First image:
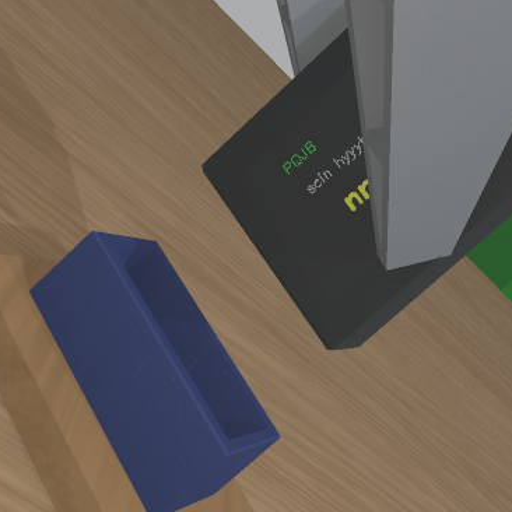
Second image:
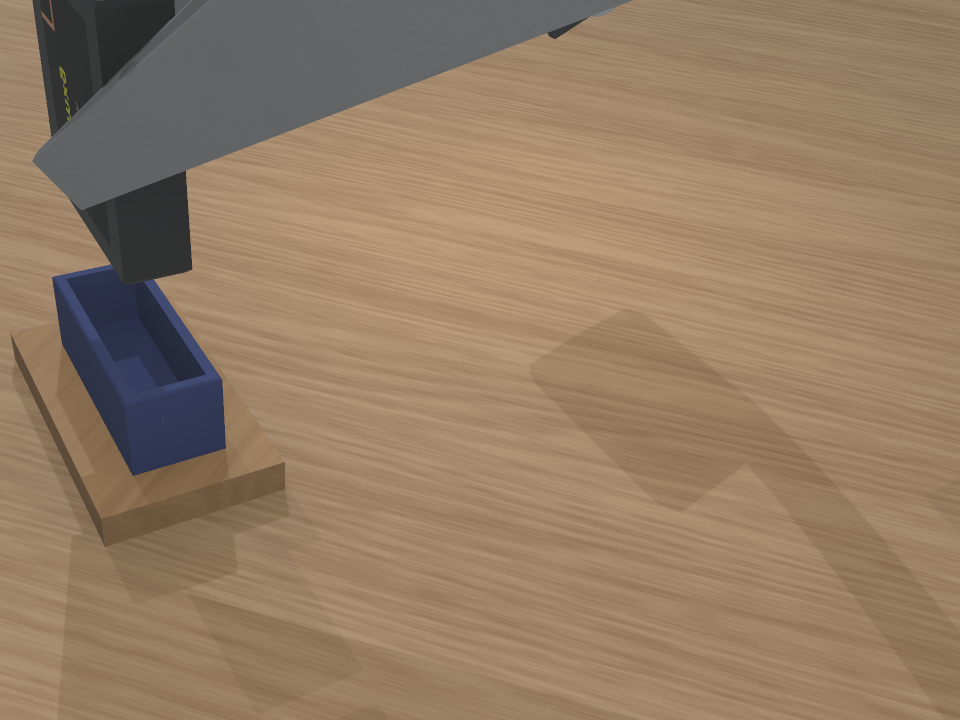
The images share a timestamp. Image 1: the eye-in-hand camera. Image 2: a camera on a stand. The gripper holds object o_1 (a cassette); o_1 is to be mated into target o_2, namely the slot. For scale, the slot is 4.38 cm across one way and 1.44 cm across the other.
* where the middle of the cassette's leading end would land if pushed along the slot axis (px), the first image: (189, 336)
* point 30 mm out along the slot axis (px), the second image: (119, 192)
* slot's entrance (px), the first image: (187, 333)
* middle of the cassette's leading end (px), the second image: (122, 227)
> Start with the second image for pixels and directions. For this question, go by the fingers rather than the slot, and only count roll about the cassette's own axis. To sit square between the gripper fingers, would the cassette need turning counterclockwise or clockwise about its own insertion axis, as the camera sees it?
Clockwise
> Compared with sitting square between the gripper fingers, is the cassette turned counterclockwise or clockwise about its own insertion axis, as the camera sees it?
Counterclockwise
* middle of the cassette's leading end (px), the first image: (275, 258)
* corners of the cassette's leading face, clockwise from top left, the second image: (63, 186), (117, 176), (186, 272), (127, 285)
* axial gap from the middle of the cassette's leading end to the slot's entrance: 22.2 mm
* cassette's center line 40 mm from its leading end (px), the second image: (100, 24)
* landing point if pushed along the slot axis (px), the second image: (132, 322)
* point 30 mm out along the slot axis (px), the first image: (304, 227)
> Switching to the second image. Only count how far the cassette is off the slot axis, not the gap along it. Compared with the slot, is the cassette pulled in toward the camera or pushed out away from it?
Pushed out
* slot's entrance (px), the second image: (132, 324)
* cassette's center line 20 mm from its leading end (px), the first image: (356, 185)
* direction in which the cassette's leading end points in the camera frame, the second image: [-0.09, 0.81, 0.59]
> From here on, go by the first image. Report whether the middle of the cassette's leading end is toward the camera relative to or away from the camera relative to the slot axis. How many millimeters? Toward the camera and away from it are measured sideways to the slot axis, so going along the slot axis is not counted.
toward, 0.3 mm
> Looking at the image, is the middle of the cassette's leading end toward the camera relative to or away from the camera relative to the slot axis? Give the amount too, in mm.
toward, 0.3 mm
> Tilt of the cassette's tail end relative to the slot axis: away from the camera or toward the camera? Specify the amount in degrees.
0°
